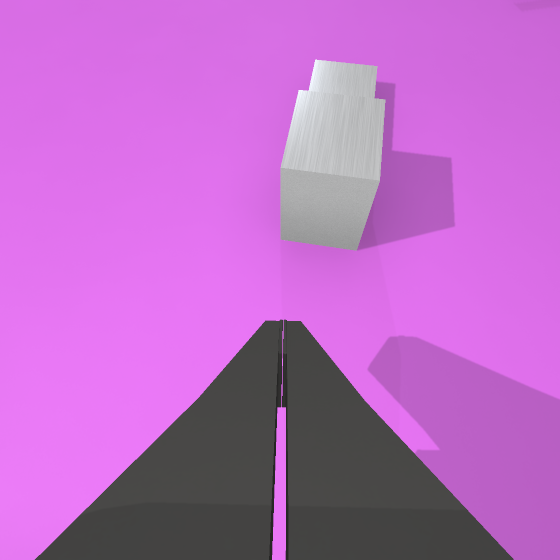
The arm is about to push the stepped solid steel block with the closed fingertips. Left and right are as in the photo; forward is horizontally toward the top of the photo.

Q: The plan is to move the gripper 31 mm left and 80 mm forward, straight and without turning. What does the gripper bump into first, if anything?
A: Nothing

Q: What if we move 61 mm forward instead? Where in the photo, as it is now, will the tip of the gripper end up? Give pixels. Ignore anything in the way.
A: (282, 191)

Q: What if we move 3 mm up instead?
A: (282, 340)
